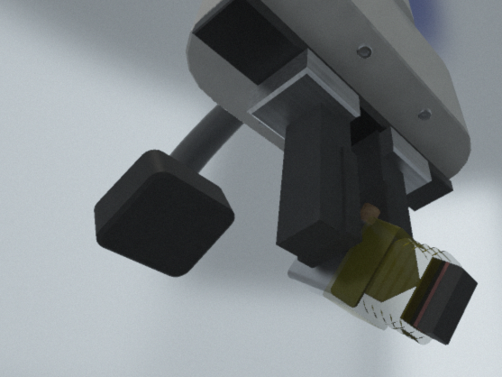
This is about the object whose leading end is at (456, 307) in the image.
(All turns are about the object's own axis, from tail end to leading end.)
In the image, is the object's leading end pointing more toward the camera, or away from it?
toward
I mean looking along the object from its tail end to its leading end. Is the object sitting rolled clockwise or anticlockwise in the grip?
anticlockwise
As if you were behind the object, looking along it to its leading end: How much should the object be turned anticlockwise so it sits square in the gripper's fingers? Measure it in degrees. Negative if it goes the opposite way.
-5
